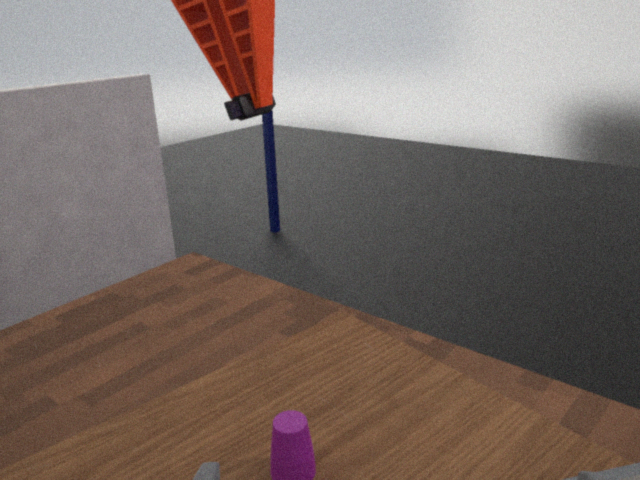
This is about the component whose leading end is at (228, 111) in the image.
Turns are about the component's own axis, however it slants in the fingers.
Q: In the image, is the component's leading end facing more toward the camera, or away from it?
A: toward
